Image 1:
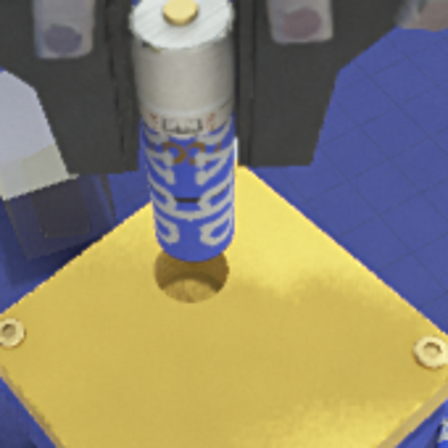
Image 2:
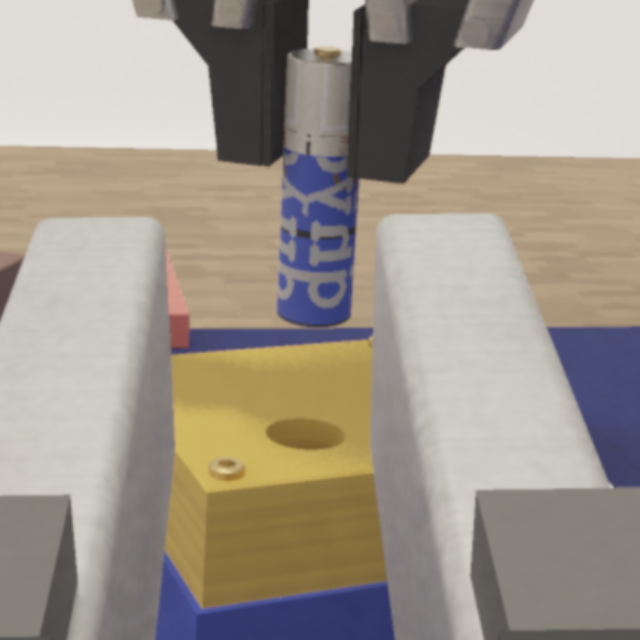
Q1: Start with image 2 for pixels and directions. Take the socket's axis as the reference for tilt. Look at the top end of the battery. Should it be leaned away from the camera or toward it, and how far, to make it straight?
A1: Away from the camera, 4.2 degrees
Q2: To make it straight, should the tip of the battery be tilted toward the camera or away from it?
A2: The tip should be tilted 4.2° toward the camera.
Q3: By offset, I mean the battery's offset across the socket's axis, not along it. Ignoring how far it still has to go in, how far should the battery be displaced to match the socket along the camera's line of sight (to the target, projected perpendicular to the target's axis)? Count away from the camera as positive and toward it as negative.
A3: -4.7 mm
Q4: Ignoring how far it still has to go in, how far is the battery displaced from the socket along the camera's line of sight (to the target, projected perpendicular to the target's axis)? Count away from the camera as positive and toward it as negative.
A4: +4.7 mm
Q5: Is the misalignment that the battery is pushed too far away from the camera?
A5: Yes
